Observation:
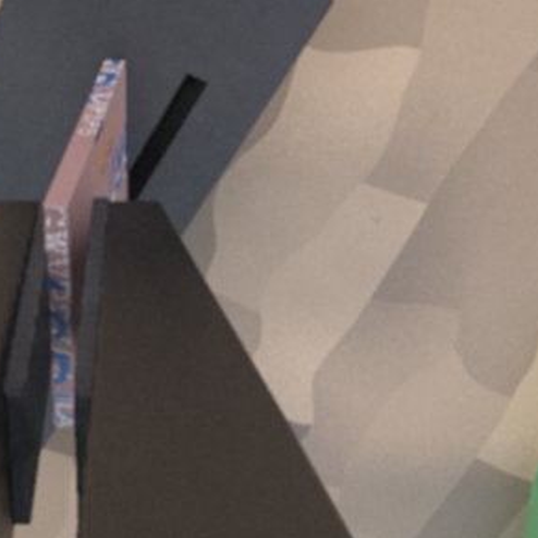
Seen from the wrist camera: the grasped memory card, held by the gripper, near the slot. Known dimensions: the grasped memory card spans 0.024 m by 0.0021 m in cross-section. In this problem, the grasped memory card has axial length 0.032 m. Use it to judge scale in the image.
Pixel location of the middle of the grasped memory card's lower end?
[117, 160]
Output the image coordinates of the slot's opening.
[148, 160]
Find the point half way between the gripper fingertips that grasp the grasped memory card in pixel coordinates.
[76, 252]
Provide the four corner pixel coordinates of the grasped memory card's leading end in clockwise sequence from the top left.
[105, 59], [125, 60], [127, 253], [109, 251]
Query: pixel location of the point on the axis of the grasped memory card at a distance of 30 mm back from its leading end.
[64, 310]
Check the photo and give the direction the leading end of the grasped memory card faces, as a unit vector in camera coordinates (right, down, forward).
[0.13, -0.50, 0.86]
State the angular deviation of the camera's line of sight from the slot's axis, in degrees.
33°
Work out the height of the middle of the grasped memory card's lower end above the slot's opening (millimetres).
3.2 mm
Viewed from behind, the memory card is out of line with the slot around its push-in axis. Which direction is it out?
Counterclockwise
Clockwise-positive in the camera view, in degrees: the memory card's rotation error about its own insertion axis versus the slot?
-27°
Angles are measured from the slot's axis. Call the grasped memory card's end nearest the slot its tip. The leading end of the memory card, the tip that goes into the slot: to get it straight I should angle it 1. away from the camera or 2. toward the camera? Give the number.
2
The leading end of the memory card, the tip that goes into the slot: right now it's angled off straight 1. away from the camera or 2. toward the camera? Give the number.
1
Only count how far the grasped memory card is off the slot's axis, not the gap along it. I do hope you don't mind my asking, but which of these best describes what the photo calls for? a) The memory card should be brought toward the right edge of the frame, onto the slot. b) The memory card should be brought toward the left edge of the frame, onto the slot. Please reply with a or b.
a
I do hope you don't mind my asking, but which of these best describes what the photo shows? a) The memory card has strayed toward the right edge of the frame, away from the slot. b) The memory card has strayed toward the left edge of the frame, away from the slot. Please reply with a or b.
b
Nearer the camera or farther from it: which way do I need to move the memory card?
Farther from it.
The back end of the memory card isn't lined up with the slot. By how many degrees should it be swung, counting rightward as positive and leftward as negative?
+3°
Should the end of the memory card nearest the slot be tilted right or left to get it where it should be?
left
